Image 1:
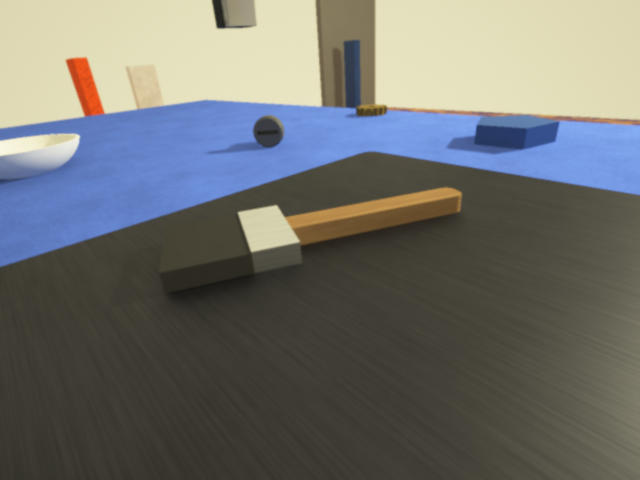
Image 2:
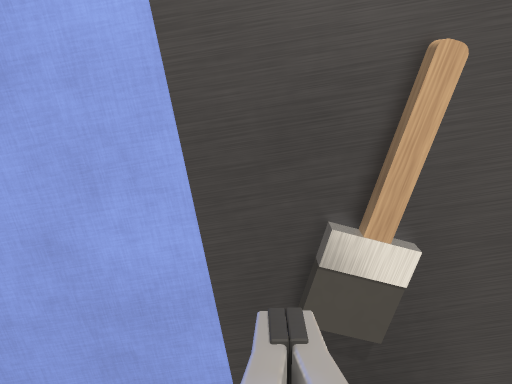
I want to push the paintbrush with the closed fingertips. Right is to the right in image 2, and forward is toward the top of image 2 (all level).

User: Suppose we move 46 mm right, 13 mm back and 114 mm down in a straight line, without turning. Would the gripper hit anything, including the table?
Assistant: Yes
